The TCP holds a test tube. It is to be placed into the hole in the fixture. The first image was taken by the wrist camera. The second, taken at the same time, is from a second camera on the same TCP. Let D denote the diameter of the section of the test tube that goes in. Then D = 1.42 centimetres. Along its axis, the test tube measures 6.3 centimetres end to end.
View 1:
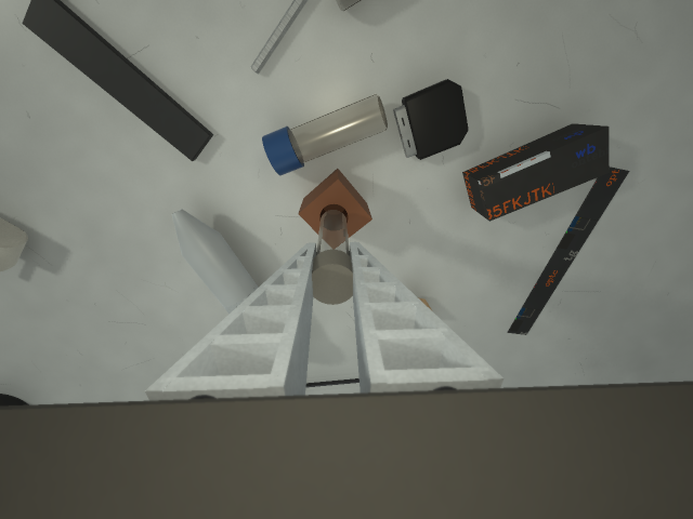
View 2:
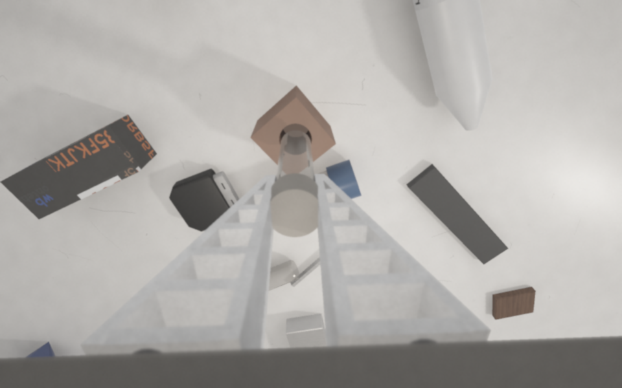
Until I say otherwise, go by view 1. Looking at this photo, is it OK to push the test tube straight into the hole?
Yes. It's lined up and straight, so guide it straight in.
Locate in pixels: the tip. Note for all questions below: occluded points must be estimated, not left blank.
[333, 221]
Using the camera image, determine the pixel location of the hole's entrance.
[333, 217]
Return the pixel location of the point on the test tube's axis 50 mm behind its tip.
[332, 267]
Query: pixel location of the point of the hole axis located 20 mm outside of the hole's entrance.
[333, 231]
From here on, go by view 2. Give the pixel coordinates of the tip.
[295, 144]
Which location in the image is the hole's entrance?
[295, 139]
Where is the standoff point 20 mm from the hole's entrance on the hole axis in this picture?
[295, 154]
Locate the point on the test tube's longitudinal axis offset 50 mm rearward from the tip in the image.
[295, 194]
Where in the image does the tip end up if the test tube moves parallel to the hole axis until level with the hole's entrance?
[295, 139]
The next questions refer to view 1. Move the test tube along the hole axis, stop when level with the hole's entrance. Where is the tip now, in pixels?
[333, 217]
